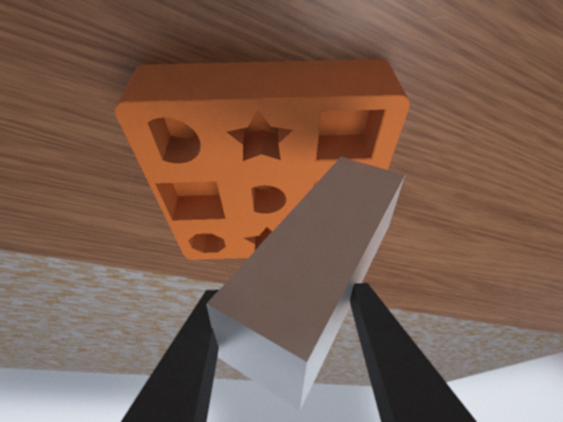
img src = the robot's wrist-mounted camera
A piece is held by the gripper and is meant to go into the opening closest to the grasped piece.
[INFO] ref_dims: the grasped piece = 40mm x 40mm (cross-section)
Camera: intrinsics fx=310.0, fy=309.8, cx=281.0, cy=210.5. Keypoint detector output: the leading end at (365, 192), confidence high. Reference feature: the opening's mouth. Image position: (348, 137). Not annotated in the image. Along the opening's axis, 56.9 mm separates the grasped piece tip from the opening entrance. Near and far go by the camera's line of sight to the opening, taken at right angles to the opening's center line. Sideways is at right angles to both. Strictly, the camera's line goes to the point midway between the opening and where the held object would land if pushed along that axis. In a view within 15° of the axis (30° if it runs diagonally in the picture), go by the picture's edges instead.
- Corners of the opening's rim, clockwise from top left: (321, 111), (385, 110), (371, 159), (316, 160)
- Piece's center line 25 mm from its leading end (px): (351, 213)
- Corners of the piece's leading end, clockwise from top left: (340, 156), (405, 174), (388, 226), (332, 206)
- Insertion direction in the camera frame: [-0.03, -0.77, 0.63]
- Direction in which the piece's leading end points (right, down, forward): [0.51, -0.53, 0.68]
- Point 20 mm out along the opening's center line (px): (352, 154)
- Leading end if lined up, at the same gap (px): (363, 192)
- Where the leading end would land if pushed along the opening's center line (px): (350, 137)
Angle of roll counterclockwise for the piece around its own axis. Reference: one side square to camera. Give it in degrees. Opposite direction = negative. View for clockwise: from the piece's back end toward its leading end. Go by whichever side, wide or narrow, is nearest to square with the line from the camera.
17
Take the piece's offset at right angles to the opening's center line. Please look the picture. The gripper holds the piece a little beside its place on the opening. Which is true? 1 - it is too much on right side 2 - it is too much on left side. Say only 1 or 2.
1
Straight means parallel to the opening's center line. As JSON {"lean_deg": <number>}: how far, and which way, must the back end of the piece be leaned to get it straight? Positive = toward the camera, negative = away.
{"lean_deg": -24}
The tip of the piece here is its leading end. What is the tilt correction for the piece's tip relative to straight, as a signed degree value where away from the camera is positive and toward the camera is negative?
-24°
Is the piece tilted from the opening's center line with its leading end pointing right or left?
Right
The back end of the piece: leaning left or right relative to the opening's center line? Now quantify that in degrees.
25° left
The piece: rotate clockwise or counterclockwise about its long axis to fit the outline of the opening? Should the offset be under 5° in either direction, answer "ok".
ok
